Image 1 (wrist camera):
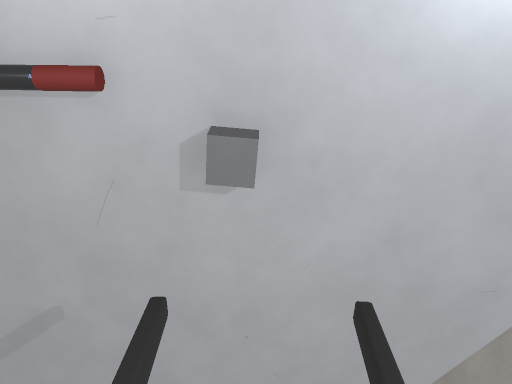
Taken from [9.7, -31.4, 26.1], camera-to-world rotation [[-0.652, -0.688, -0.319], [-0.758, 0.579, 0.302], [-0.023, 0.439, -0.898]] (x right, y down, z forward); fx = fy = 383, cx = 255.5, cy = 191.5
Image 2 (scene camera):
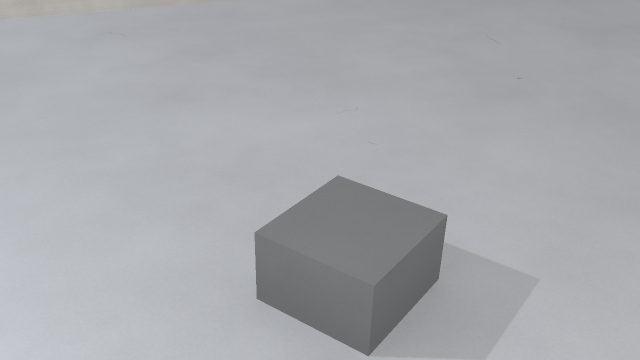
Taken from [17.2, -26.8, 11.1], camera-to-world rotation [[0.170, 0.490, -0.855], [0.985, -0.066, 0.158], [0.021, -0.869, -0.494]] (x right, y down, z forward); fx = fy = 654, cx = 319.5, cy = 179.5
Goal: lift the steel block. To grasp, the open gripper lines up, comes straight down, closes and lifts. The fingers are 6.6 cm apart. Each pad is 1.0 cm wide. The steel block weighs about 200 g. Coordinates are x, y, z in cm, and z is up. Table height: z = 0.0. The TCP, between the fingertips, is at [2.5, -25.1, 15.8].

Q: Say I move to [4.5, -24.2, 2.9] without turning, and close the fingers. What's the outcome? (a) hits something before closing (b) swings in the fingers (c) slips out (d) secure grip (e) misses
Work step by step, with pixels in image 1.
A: Open fingertips: [181, 154] and [283, 155]
Their height above the table: 2.9 cm
Way in: clear.
Between the pads: nothing. They close 0.8 cm short of it.
Answer: e

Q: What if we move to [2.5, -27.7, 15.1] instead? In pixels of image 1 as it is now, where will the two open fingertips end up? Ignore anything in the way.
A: [223, 255] and [412, 259]

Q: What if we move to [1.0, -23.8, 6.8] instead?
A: [206, 223] and [319, 225]

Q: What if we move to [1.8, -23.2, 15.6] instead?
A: [148, 337] and [321, 342]

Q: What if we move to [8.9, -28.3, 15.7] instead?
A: [81, 109] and [320, 112]

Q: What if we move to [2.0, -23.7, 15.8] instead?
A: [151, 332] and [330, 337]

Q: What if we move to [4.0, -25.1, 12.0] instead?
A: [162, 223] and [316, 226]

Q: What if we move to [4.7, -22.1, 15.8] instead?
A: [65, 309] and [248, 313]
